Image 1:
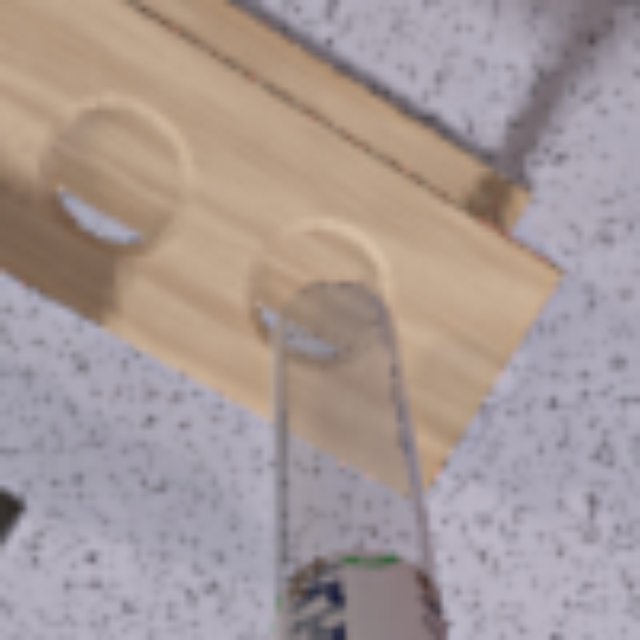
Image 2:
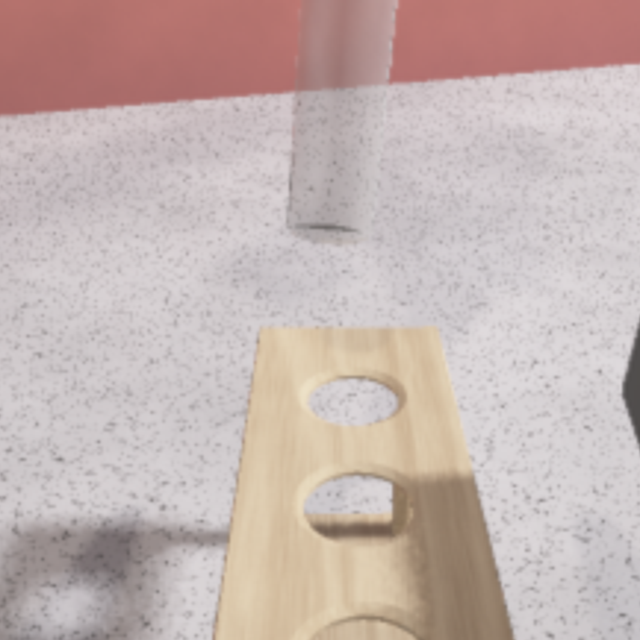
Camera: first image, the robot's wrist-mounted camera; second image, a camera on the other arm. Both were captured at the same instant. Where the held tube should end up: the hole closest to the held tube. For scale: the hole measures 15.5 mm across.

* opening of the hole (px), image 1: (320, 295)
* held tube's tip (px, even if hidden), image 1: (334, 337)
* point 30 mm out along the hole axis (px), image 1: (308, 367)
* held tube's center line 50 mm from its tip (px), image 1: (357, 600)
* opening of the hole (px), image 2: (352, 395)
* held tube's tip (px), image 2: (329, 234)
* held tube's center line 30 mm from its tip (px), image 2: (346, 25)
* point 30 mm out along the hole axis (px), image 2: (354, 229)
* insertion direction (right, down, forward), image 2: [-0.01, 0.87, 0.49]
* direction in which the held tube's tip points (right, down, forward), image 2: [-0.09, 0.92, 0.37]
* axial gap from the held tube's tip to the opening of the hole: 28.8 mm
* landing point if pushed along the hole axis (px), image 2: (330, 392)
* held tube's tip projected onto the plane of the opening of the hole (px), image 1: (342, 272)

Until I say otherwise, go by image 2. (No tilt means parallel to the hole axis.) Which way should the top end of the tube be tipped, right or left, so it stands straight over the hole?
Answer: It should be tipped left.

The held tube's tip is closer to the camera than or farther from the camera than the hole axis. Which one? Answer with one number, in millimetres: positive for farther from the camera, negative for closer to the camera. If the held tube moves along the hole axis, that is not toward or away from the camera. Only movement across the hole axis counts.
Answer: 1.0

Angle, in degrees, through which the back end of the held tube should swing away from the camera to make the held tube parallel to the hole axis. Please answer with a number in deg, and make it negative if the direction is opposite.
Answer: -7

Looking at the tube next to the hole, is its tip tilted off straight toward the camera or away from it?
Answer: Its tip is tilted off toward the camera.

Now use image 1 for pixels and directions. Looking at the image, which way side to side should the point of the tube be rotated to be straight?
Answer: Right

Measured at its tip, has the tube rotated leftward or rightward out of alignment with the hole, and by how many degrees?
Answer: Leftward, 4°

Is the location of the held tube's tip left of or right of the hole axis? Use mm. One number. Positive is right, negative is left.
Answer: 2.8
